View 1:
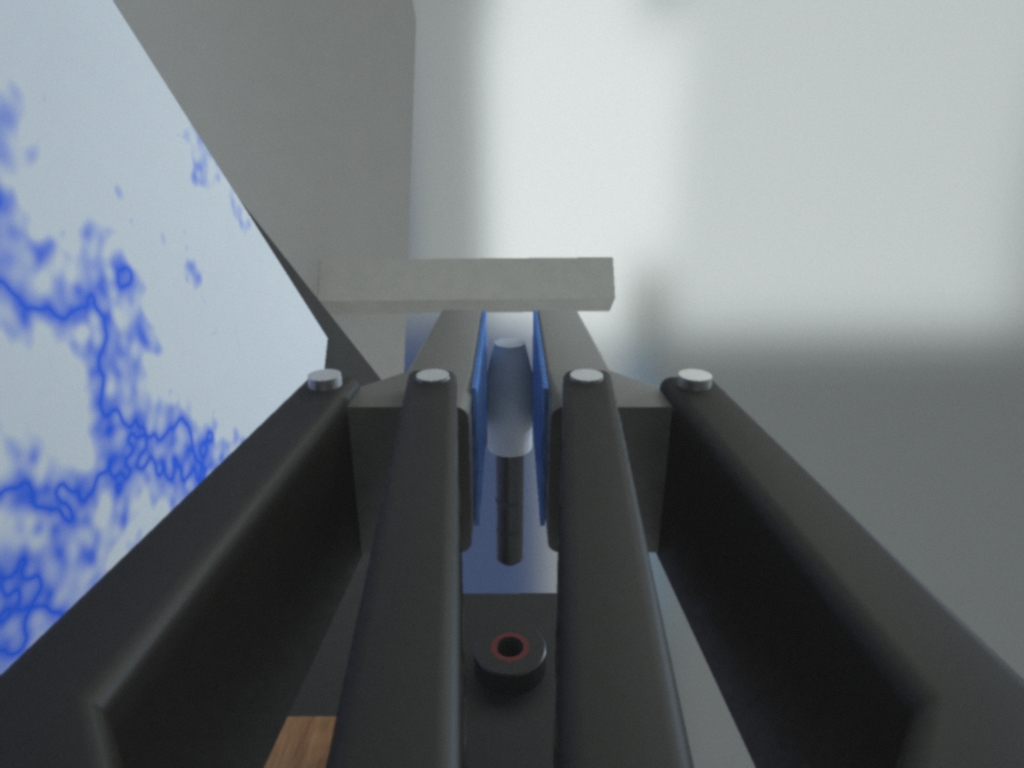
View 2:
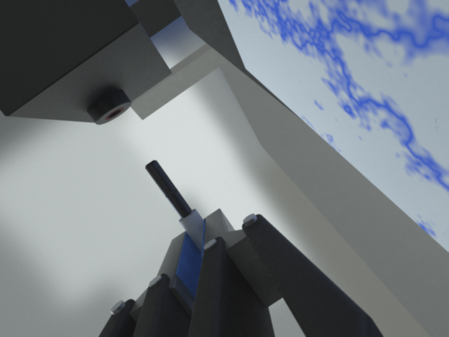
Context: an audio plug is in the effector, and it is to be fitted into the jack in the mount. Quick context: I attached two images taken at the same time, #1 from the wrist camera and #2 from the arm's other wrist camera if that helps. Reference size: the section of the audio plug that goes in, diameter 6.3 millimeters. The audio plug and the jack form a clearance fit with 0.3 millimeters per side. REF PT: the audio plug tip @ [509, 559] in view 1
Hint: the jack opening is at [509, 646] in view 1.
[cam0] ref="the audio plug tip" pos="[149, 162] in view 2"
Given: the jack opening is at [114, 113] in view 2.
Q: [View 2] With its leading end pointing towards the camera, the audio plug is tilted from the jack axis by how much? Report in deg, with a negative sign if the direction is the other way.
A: 0
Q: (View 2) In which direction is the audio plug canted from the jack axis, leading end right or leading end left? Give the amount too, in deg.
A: Right, 1°
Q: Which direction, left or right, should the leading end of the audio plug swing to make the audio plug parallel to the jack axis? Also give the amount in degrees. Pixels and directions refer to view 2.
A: Left, 1°
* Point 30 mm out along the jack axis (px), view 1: [508, 547]
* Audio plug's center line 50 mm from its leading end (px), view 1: [509, 360]
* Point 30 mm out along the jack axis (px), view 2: [154, 168]
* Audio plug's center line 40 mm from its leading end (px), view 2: [199, 231]
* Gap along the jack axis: 26.4 mm
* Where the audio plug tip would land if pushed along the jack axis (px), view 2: [114, 114]
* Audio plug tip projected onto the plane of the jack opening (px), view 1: [510, 646]
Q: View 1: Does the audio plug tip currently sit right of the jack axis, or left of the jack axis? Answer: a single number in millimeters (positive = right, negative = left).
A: 0.2
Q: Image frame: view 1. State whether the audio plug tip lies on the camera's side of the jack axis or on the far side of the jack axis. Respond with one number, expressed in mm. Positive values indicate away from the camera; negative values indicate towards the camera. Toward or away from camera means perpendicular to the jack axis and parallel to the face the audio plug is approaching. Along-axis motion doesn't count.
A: 0.0
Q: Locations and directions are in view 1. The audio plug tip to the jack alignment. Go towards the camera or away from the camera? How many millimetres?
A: 0.0 mm
